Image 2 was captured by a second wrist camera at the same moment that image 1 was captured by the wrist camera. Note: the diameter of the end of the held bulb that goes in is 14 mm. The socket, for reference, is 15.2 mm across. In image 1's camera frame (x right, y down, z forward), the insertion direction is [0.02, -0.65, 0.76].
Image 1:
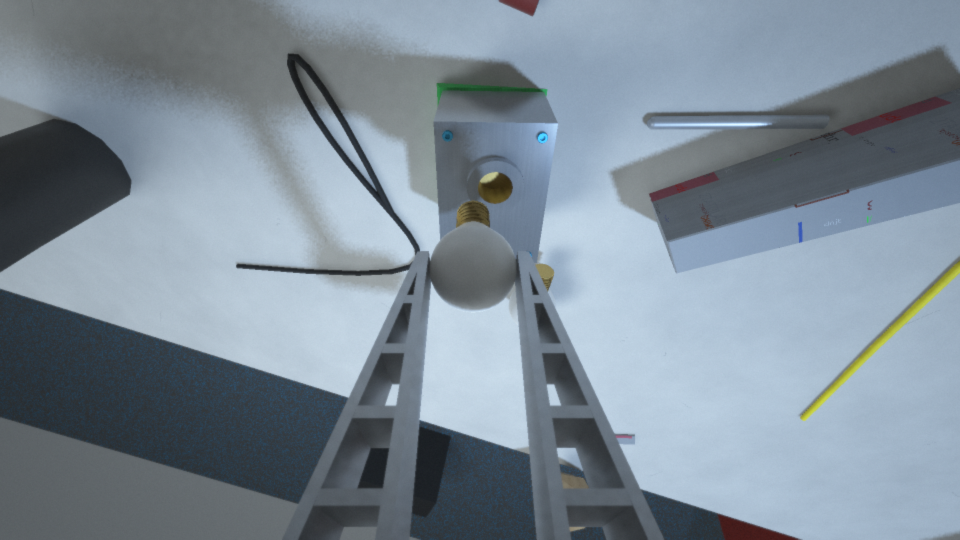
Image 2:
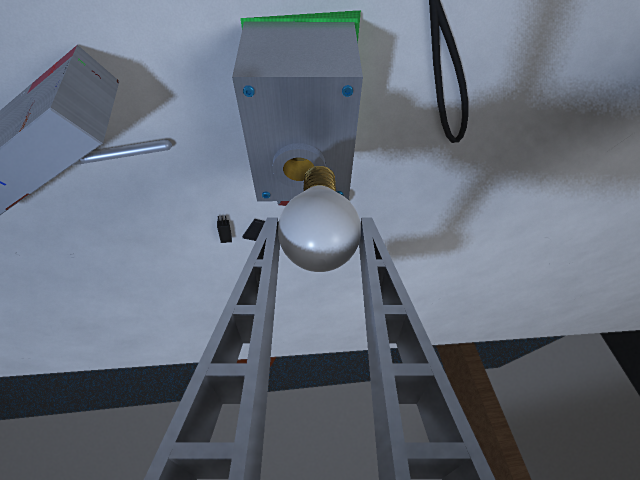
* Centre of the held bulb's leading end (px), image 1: [473, 213]
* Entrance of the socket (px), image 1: [495, 188]
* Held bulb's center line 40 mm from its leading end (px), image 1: [473, 284]
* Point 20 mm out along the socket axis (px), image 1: [496, 212]
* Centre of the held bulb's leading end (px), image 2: [319, 177]
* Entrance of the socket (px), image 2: [299, 169]
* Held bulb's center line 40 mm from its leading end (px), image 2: [319, 245]
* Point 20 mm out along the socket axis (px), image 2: [298, 201]
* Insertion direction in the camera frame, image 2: [-0.02, -0.82, 0.57]
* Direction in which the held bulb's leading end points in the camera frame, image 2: [0.00, -0.74, 0.67]
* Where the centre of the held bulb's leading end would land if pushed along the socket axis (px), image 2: [319, 160]
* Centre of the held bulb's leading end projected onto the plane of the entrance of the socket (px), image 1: [473, 199]
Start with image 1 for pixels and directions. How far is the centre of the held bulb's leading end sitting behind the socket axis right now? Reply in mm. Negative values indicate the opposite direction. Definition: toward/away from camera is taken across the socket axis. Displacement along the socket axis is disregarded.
5
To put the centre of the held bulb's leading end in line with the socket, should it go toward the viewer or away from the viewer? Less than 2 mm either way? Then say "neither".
Toward
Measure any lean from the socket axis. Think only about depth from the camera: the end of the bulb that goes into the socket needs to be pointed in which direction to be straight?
Away from the camera
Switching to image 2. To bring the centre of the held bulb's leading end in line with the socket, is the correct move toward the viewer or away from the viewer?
Away
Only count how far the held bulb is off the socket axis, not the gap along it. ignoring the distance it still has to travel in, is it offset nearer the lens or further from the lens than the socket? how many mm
nearer the lens, 6 mm
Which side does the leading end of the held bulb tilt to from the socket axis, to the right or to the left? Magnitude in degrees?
Right, 1.3°
